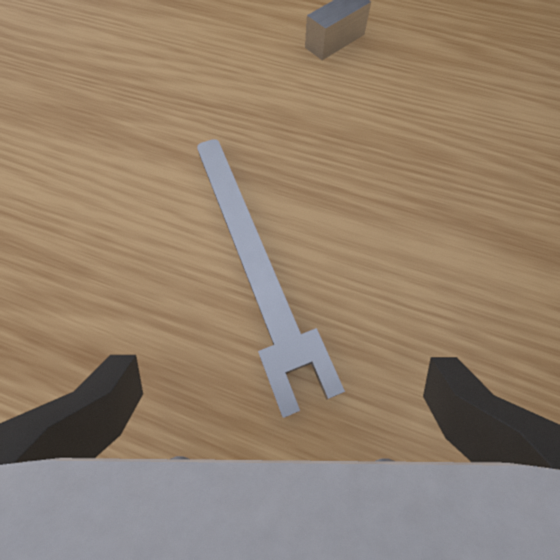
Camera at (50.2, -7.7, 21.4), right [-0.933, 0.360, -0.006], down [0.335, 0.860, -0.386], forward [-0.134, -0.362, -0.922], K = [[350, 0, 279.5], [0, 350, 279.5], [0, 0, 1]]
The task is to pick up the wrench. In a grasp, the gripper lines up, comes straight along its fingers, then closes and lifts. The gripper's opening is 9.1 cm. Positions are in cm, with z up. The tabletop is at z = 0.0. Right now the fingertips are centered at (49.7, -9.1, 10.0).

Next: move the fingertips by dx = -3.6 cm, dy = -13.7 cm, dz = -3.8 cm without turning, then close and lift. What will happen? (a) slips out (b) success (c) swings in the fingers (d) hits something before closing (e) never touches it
e
